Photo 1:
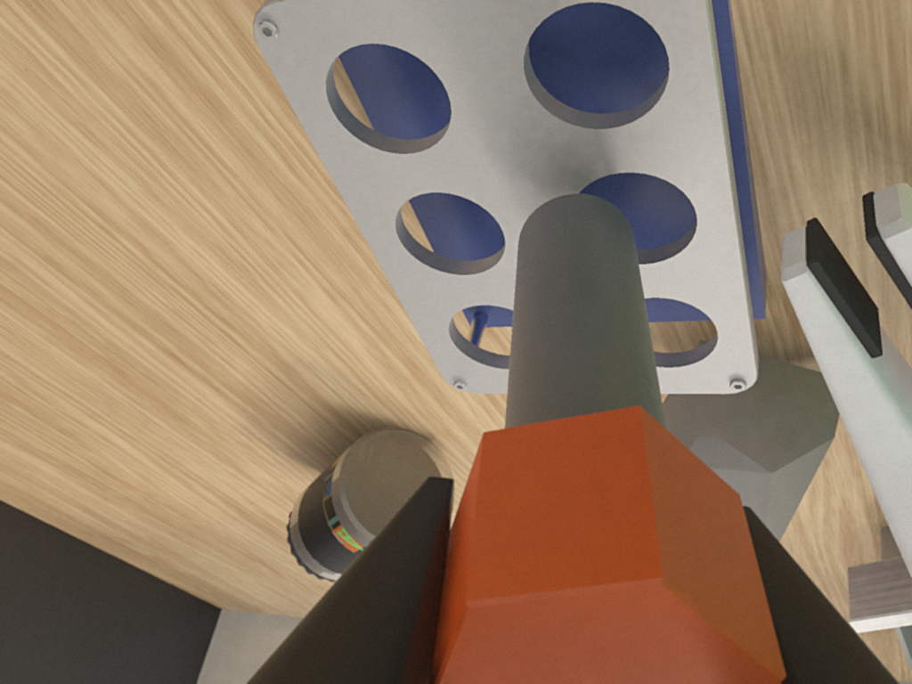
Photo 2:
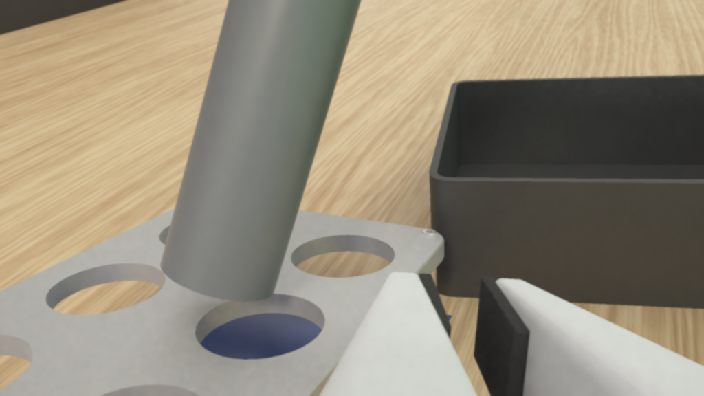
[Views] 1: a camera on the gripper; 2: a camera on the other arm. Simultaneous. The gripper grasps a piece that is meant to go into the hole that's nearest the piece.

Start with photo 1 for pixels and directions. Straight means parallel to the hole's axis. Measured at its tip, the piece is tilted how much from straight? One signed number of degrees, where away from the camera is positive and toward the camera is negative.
+19°
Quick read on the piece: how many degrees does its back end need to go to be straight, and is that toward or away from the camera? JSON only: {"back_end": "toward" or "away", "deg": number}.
{"back_end": "away", "deg": 19}
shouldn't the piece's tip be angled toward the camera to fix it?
yes
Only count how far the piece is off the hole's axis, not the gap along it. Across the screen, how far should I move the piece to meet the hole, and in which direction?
11.7 mm to the right
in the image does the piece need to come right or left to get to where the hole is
right
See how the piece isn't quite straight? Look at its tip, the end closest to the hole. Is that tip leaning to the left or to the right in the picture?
Left
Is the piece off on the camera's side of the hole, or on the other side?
the other side
